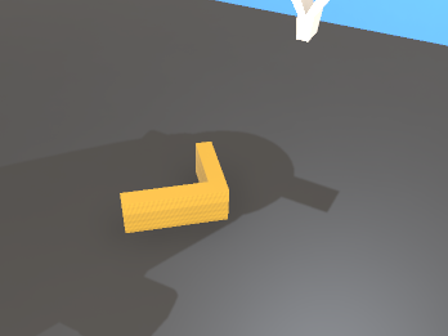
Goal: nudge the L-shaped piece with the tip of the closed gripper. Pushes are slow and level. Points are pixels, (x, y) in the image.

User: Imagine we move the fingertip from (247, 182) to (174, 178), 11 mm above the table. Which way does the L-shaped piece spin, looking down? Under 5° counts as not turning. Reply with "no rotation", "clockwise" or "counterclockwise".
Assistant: counterclockwise
